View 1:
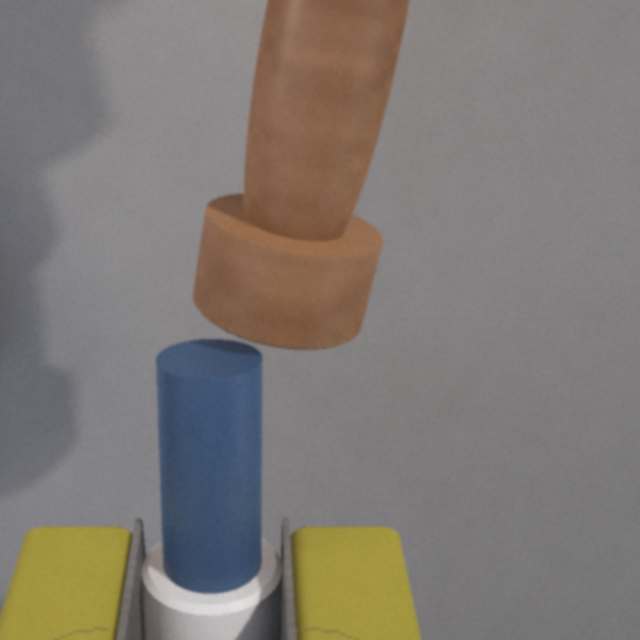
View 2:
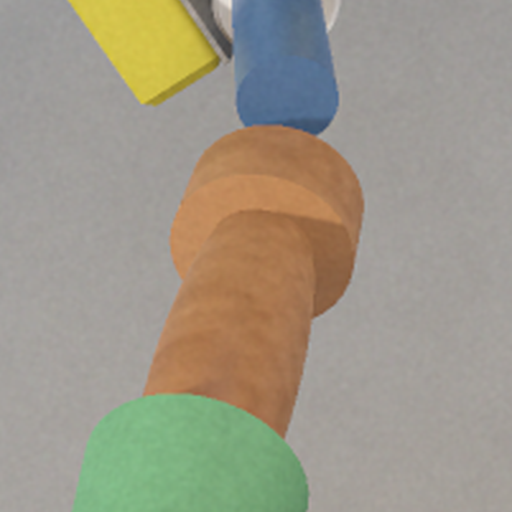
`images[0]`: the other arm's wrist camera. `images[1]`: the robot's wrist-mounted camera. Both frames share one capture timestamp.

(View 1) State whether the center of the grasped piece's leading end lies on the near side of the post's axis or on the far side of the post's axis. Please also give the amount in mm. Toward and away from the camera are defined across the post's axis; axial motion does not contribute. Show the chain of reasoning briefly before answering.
View 1: leading end at (277, 309), post at (209, 357)
View 2: leading end at (276, 199), post at (287, 101)
Let g be the gap along the axis, d the offset away from view 1's camera, and s the offset to the right in view 1
s ≈ 6.5 mm
In view 1 it looks 4.7 mm out along the axis: 0.93 g + 0.37 d - 0.02 s = 4.7
In view 2 it looks 9.4 mm out along the axis: 0.49 g + 0.77 d + 0.41 s = 9.4
Solving: g = 2.3 mm, d = 7.3 mm
Answer: Far side, 7.3 mm
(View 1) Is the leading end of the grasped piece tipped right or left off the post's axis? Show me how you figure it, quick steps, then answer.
Leading end at (277, 309)
20 mm back along its center line: (316, 110)
If it were straight, that would be at (279, 104)
The difference has a component of 35.6 px right
At about 10.94 px/mm, that's 35.6 / 10.94 = 3.3 mm
Its rear end leans asin(3.3 / 20) = 9° that way, so its leading end points left
Answer: Left
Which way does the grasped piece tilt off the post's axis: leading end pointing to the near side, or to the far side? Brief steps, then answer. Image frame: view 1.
If it were straight, the grasped piece would be seen about 72° from end-on
It's seen about 66° from end-on
Its rear end leans 72 - 66 = 6° to the near side, so its leading end points to the far side
Answer: Far side
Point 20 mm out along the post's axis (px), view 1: (206, 136)
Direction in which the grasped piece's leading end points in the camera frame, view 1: [-0.16, 0.91, 0.38]
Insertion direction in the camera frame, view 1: [0.00, 0.96, 0.27]
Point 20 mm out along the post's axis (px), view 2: (300, 218)
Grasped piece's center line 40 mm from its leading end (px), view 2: (191, 491)
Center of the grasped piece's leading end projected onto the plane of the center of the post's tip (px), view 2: (274, 187)
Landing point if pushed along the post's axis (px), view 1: (276, 329)
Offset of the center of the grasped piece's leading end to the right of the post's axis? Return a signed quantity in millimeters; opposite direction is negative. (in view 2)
-2.0
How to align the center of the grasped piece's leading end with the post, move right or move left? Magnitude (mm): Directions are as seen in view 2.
Right, 2.0 mm
